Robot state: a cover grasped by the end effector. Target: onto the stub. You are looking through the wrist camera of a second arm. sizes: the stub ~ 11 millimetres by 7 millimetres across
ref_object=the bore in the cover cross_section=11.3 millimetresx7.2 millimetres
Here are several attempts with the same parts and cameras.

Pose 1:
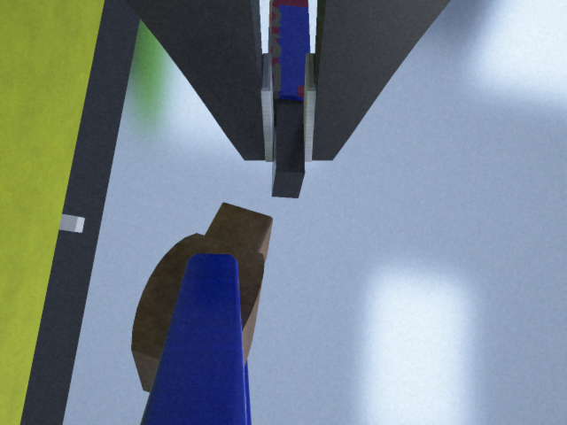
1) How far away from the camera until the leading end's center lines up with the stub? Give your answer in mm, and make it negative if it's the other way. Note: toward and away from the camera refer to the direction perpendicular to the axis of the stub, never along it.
1
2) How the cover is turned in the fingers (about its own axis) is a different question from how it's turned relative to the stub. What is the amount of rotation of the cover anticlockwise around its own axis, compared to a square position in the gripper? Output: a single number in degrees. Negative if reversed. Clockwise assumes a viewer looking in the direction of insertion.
-2
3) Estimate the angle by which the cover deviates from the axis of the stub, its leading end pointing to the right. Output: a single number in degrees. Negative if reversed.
17
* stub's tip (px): (287, 185)
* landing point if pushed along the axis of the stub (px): (248, 182)
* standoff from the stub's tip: 14 mm

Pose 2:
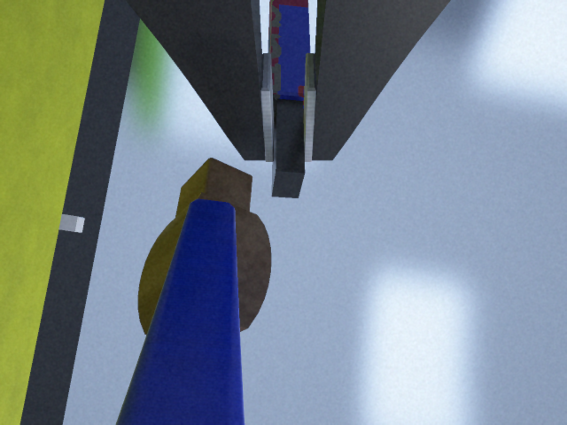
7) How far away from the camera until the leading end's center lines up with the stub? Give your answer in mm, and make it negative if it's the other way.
0
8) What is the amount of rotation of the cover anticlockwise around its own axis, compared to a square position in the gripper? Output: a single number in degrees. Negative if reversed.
-26
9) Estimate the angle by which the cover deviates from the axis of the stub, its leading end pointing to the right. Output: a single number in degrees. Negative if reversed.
2
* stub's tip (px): (287, 185)
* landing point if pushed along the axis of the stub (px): (216, 180)
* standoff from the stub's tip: 0 mm

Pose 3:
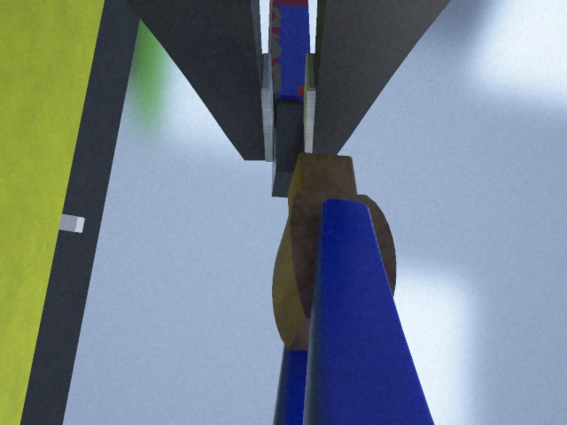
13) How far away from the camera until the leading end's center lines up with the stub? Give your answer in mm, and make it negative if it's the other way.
8
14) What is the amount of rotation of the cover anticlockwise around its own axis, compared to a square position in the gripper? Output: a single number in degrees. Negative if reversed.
0
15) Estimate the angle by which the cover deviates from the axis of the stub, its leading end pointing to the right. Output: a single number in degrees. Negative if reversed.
-2
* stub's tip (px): (287, 185)
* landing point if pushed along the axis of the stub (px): (317, 164)
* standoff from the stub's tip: 3 mm

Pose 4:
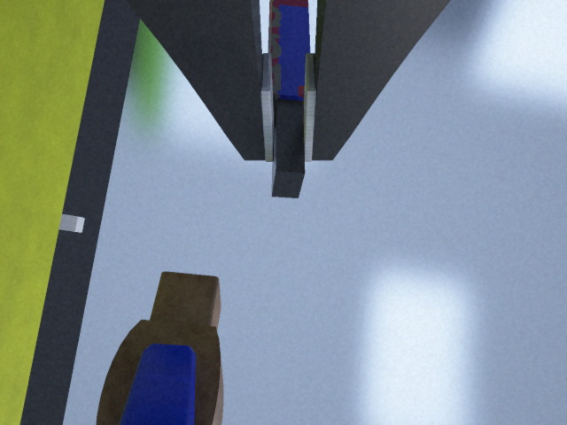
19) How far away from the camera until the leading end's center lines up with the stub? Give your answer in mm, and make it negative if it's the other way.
-3
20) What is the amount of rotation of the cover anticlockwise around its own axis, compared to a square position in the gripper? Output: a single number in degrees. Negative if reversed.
0
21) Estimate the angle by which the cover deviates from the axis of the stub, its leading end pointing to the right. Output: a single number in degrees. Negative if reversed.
4
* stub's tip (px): (287, 185)
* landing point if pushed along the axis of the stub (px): (205, 187)
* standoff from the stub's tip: 27 mm

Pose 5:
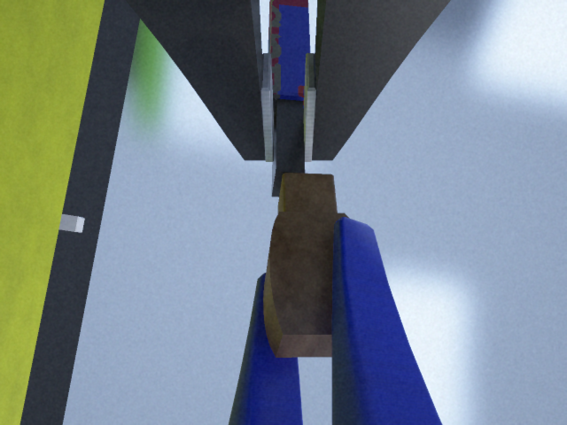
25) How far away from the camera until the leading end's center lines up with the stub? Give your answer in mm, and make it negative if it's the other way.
1
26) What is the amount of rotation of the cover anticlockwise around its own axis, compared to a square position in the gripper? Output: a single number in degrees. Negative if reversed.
26
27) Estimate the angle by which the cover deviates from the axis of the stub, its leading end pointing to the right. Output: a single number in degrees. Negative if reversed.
-2
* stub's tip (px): (287, 185)
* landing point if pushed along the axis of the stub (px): (303, 182)
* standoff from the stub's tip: 3 mm

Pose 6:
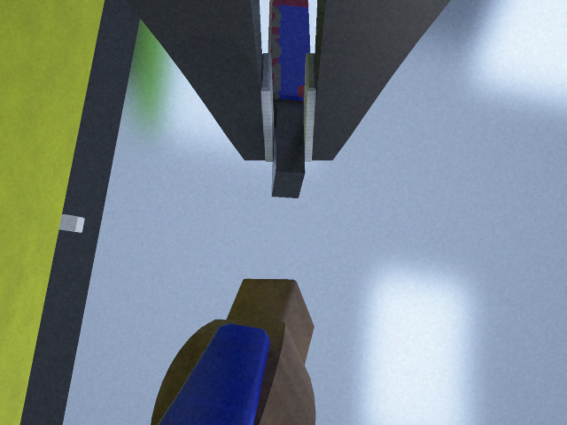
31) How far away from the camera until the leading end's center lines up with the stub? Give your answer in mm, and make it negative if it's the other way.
1
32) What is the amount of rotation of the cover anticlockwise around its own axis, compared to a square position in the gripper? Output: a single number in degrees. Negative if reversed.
10
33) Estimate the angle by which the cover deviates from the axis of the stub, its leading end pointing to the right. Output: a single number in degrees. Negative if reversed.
15
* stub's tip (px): (287, 185)
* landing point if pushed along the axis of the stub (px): (280, 182)
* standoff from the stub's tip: 31 mm

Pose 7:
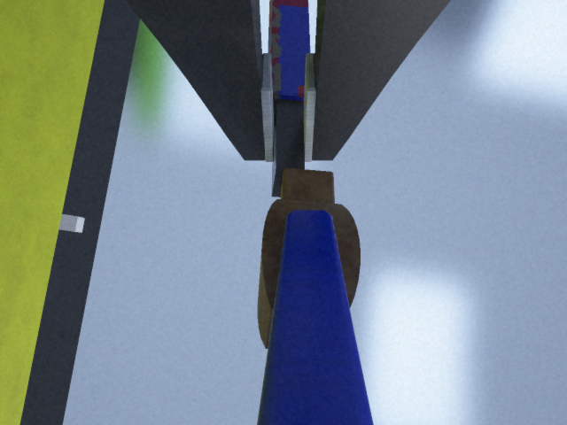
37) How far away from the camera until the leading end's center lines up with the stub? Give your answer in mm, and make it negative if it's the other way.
0
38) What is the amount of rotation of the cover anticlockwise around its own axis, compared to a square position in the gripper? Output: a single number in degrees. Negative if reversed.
-5
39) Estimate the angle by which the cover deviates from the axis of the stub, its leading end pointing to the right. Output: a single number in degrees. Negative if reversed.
2
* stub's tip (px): (287, 185)
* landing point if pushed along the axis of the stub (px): (304, 186)
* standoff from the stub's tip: 2 mm

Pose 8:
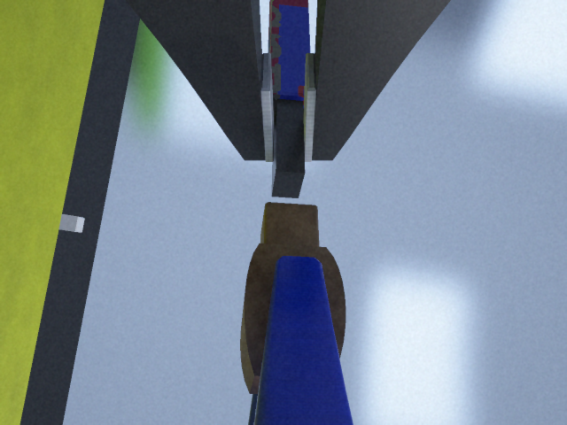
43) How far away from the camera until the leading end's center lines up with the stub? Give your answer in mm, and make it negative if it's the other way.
0
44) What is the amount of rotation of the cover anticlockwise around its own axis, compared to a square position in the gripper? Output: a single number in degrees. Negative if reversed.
0
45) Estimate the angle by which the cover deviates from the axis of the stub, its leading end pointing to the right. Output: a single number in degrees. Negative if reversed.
0
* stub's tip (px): (287, 185)
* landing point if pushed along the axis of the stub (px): (287, 185)
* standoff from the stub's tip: 10 mm
